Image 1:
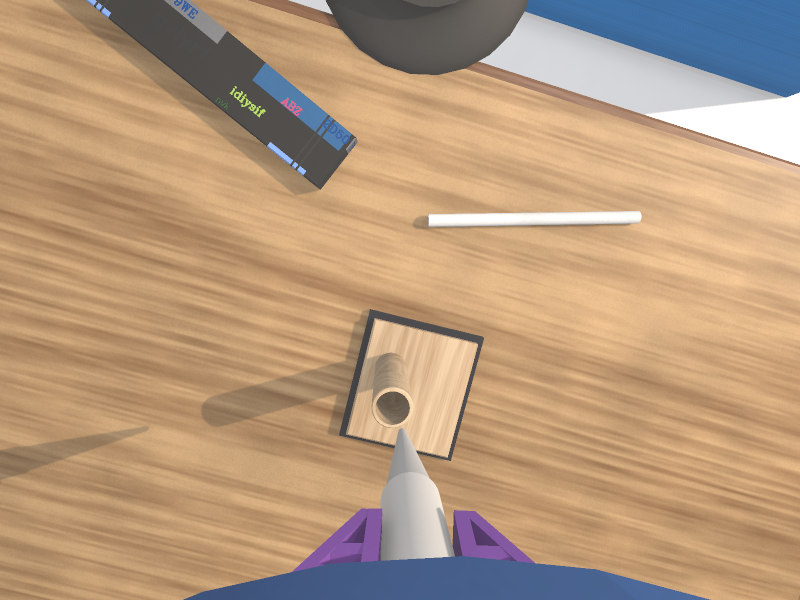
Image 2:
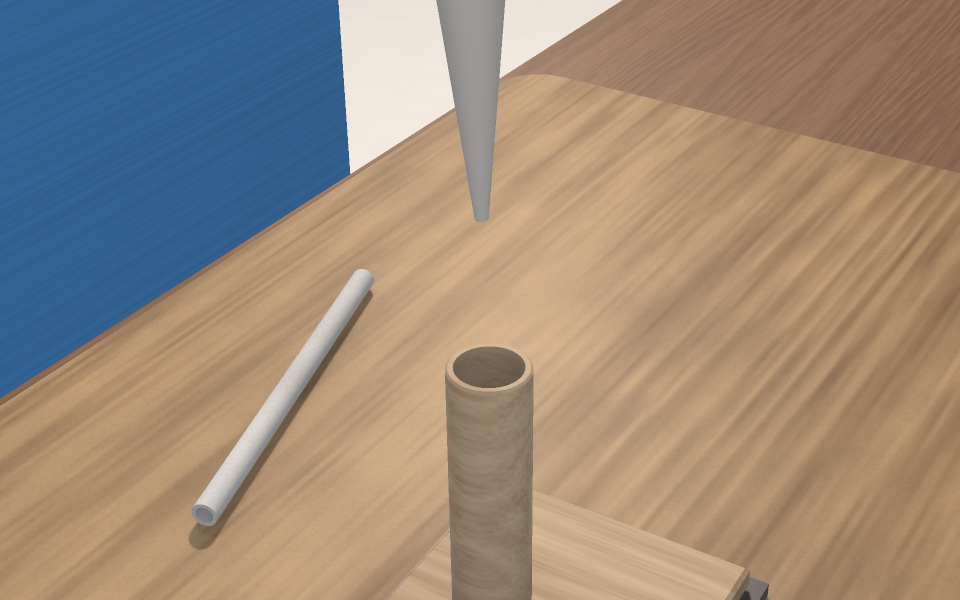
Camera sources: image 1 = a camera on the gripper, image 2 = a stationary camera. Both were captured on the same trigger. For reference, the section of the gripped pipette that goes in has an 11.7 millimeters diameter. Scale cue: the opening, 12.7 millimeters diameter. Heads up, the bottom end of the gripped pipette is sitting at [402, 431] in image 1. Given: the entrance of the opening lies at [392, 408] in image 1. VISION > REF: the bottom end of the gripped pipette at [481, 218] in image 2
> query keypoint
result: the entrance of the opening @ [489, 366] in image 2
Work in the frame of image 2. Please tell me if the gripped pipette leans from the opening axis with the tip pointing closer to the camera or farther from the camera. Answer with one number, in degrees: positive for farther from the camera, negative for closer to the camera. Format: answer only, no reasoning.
-1
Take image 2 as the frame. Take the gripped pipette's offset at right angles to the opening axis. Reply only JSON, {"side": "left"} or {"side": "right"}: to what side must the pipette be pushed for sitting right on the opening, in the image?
{"side": "right"}
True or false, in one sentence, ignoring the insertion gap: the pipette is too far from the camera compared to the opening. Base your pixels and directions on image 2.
True, it is too far from the camera.
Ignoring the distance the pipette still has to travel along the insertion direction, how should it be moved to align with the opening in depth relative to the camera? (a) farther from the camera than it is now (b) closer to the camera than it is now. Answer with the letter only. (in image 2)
b
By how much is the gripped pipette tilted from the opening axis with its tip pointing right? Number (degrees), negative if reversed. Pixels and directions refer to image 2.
2
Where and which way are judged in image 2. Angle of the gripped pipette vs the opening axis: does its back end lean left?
Yes
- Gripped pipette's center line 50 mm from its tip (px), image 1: [412, 514]
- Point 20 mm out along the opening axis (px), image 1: [393, 428]
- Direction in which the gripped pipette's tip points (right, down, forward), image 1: [-0.04, -0.07, 1.00]
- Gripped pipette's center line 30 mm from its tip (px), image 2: [473, 47]
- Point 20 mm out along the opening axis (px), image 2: [487, 268]
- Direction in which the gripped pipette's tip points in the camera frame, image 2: [0.04, 0.85, 0.52]
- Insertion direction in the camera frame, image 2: [0.01, 0.85, 0.53]
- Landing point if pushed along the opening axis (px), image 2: [483, 357]
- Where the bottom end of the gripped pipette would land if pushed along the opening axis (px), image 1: [399, 403]
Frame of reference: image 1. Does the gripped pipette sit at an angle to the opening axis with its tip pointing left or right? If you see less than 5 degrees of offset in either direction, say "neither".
neither
